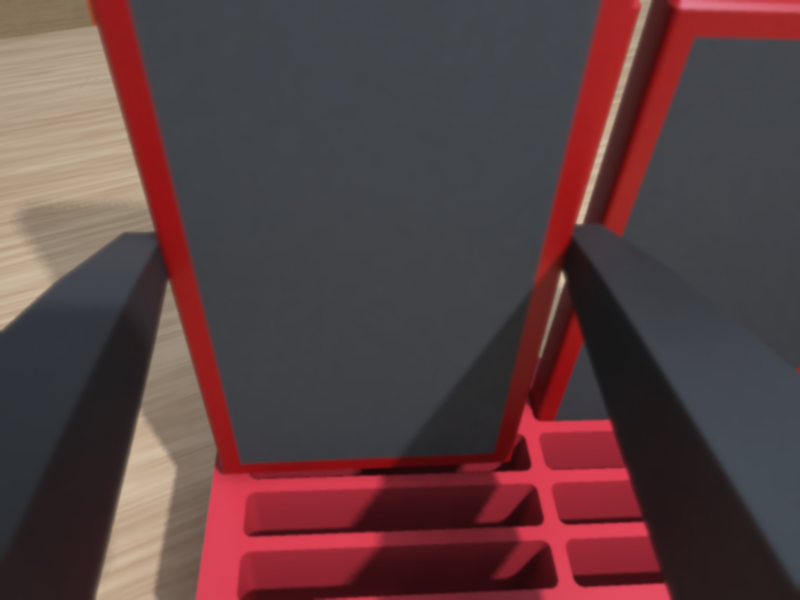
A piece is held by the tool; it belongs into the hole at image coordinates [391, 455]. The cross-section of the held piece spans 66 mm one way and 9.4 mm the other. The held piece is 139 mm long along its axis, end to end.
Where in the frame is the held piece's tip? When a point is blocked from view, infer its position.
(368, 452)

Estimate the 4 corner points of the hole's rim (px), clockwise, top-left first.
(252, 439), (524, 432), (533, 470), (248, 479)

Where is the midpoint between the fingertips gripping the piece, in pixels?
(368, 237)

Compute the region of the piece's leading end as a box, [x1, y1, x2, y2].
[226, 432, 506, 473]

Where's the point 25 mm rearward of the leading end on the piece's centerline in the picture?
(368, 386)

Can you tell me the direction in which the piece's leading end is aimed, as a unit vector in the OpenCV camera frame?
[-0.03, 0.71, 0.71]

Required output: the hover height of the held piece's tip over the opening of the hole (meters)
0.0046

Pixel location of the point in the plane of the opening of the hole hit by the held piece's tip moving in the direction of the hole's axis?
(367, 463)

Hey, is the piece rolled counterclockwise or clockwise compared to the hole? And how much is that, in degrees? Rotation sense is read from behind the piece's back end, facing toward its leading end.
0°

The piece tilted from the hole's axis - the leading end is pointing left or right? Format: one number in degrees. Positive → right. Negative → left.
1

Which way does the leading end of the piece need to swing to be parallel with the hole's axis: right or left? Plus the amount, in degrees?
1° left

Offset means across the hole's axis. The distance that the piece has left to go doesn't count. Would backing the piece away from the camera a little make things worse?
No

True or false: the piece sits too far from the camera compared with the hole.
False
